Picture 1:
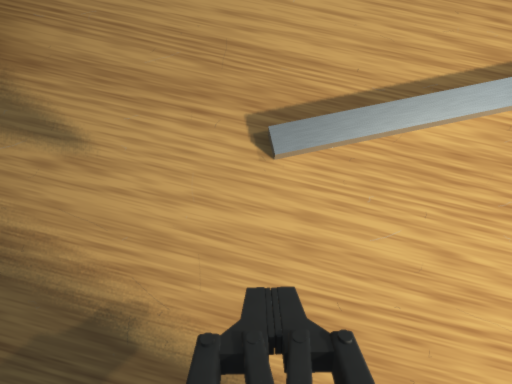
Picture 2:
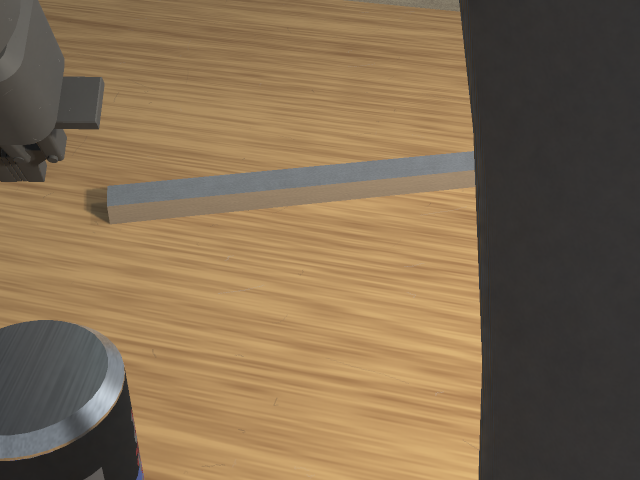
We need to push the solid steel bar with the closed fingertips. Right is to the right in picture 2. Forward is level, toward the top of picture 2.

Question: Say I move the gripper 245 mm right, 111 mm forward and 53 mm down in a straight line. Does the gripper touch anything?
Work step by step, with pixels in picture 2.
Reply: Path of the gripper's tip: (23, 173) to (484, 157)
Height above the table: 92 mm to 39 mm
Nothing is in the way.
Answer: No.
